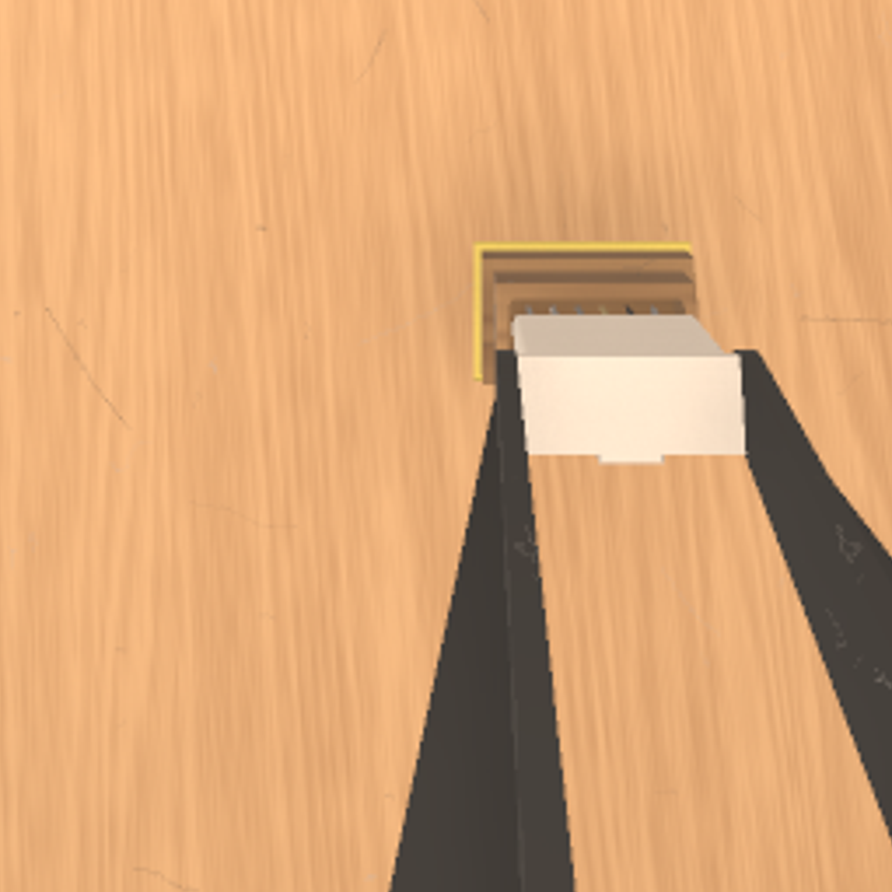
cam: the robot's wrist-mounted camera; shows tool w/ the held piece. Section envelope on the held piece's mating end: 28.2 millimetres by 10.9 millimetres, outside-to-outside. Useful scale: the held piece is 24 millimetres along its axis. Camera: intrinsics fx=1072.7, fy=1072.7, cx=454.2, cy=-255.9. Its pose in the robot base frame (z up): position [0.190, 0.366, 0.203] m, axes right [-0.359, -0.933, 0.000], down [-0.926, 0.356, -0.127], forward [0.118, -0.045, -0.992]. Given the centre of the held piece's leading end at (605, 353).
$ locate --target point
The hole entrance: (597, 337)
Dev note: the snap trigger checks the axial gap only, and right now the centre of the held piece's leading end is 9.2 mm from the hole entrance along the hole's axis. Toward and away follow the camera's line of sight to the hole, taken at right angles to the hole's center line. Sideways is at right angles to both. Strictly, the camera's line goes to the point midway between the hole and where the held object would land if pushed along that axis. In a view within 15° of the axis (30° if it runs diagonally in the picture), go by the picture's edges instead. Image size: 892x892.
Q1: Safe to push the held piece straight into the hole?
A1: Yes. It's lined up and straight, so push it straight in.
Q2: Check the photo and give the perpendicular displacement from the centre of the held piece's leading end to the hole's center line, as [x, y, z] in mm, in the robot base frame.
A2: [0.0, 0.0, 0.0]
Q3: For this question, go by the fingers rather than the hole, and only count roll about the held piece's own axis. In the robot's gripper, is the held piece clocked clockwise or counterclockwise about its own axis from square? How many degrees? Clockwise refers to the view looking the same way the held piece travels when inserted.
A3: 0.0°
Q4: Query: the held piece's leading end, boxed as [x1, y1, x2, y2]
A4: [512, 314, 700, 393]
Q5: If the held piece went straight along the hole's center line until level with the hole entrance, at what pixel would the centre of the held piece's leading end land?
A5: (597, 337)
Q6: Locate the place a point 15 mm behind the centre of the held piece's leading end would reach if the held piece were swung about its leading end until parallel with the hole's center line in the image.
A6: (620, 384)
